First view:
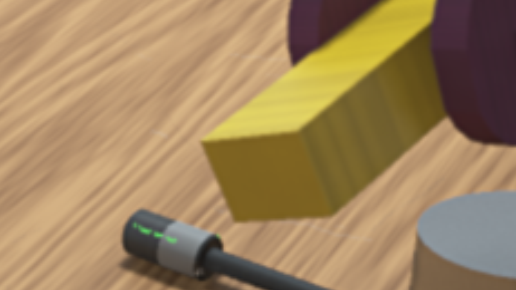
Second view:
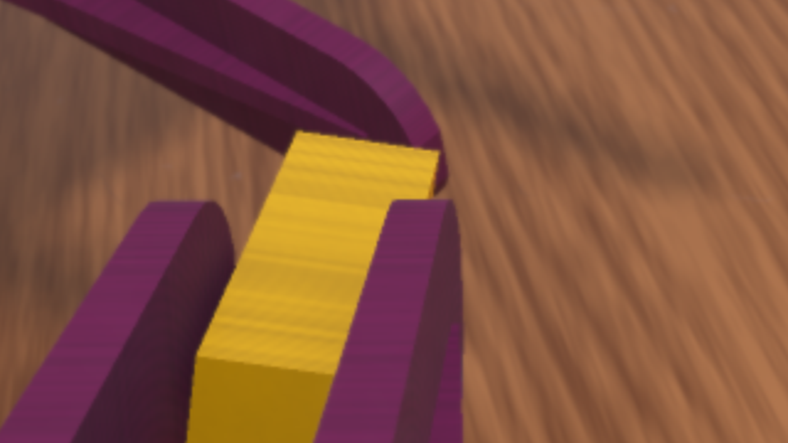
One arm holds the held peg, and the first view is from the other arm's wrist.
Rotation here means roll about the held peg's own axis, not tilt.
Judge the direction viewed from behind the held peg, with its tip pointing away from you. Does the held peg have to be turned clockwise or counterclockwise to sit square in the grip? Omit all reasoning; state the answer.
counterclockwise
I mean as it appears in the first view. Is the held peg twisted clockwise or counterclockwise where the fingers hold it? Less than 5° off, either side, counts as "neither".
counterclockwise
